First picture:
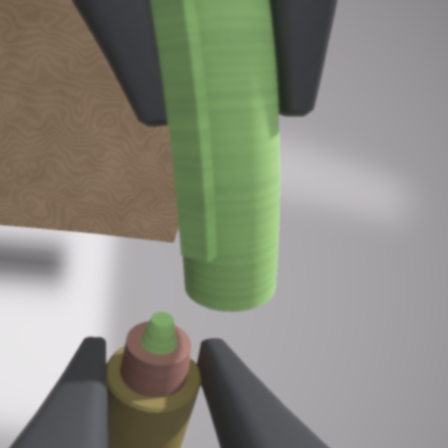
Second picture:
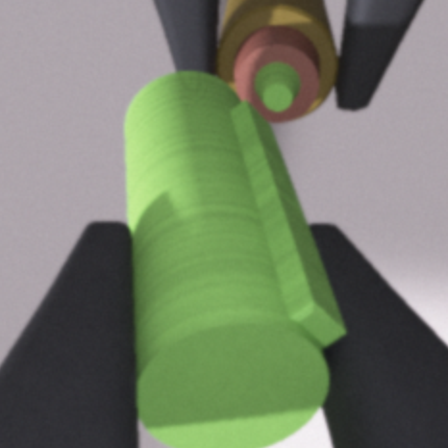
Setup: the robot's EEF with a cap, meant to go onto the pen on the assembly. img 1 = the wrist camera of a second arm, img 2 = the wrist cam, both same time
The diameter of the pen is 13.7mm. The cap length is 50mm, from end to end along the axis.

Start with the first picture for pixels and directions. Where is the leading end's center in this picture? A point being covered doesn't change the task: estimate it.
(229, 285)

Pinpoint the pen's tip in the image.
(162, 318)

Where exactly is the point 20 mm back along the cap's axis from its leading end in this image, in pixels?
(227, 179)

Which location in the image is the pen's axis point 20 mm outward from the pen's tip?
(177, 216)

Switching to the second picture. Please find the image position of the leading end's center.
(186, 126)

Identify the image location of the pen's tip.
(277, 97)

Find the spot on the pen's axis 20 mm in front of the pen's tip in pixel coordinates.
(278, 158)

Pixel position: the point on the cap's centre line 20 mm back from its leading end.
(200, 206)

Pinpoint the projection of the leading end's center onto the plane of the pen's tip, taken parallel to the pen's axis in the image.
(190, 111)

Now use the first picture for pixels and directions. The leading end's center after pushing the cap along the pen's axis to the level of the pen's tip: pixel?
(224, 309)

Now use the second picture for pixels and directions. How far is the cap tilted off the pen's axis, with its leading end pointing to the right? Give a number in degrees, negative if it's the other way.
-11

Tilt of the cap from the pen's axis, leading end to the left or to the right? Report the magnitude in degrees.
left, 11°

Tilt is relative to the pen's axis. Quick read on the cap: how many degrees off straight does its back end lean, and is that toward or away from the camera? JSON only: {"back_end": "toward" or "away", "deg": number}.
{"back_end": "away", "deg": 4}

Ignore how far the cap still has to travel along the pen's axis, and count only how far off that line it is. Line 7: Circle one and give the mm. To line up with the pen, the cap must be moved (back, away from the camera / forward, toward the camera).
Forward, toward the camera, 4 mm

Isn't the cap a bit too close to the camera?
No
